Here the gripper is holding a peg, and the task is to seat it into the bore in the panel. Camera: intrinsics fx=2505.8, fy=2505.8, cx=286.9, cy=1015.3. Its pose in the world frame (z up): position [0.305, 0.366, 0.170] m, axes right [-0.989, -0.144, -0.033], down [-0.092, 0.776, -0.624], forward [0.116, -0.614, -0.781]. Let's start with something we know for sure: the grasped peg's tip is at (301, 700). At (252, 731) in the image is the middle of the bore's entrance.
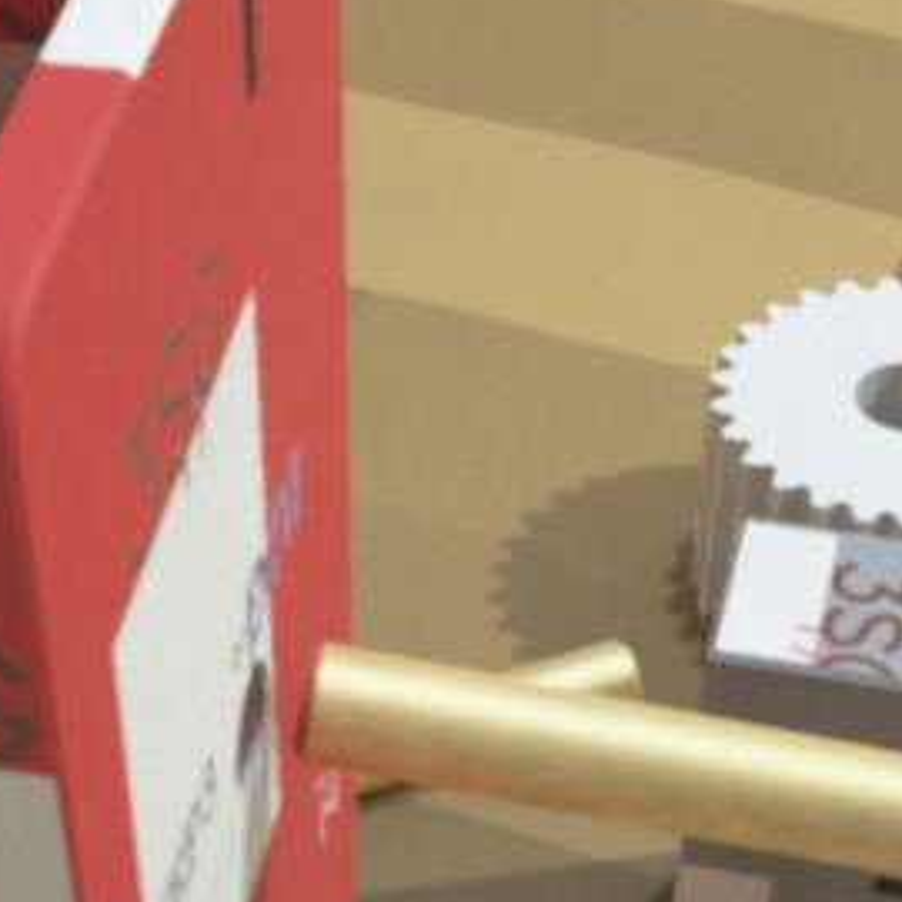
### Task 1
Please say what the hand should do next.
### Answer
Swing the peg's tail end 3° toward the top of the picture and 11° toward the viewer, pivoting on its leading end. Shift the peg 2.1 mm toward the bottom of the picture and 2.0 mm toward the viewer. Then guide it straight in.

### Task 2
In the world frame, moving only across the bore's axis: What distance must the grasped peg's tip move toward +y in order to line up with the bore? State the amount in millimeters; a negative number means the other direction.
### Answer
2.8

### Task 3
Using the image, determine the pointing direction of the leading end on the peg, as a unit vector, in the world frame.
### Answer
[0.98, 0.02, 0.17]

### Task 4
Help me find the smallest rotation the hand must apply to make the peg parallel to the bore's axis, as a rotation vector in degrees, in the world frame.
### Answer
[1, 10, -5]

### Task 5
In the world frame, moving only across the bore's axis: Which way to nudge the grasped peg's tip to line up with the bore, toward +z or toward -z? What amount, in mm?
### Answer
-z, 0.1 mm

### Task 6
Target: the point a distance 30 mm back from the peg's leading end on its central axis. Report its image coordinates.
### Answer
(812, 798)

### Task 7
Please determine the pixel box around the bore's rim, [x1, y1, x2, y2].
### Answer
[236, 662, 268, 798]

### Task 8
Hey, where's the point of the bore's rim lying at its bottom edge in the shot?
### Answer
(243, 799)

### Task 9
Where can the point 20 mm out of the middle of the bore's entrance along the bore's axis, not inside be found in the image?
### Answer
(604, 778)

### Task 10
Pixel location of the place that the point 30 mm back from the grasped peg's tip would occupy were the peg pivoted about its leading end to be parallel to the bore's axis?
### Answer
(830, 771)

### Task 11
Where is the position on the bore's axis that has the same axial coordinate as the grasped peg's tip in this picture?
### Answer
(290, 736)
